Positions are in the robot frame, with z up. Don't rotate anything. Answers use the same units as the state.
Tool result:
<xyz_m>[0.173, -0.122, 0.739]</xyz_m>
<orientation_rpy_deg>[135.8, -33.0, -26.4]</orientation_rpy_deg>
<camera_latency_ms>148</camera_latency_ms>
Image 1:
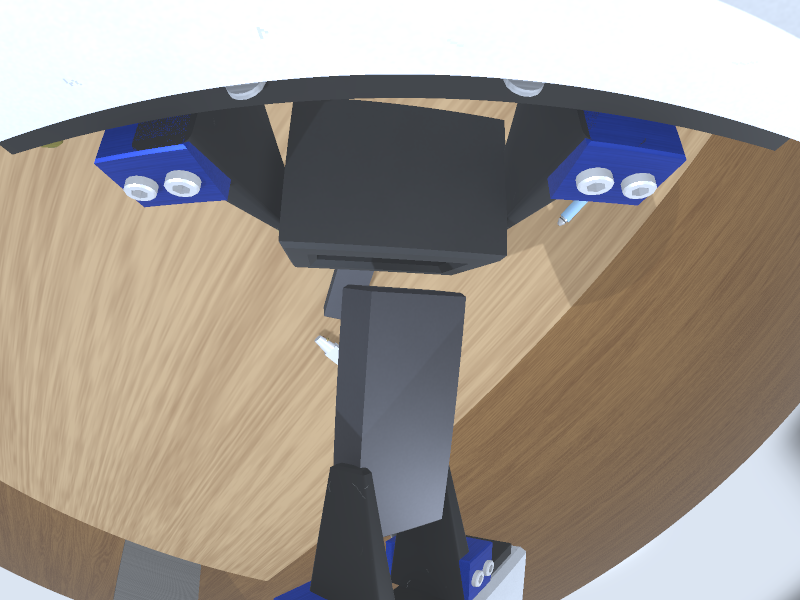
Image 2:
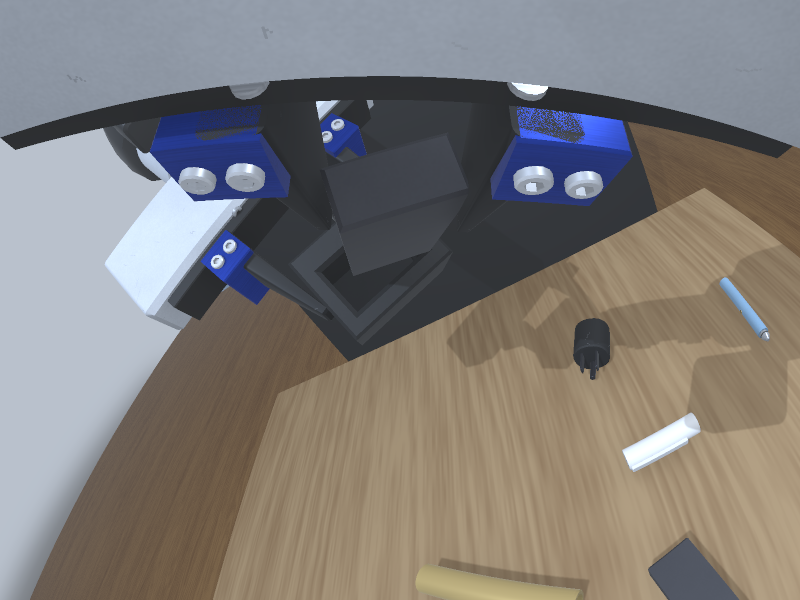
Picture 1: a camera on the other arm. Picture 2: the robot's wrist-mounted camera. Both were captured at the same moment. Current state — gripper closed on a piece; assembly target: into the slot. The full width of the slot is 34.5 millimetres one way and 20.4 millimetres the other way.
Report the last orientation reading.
[135.8, -33.0, -26.4]

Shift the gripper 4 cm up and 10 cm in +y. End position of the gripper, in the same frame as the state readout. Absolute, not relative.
[0.173, -0.022, 0.779]
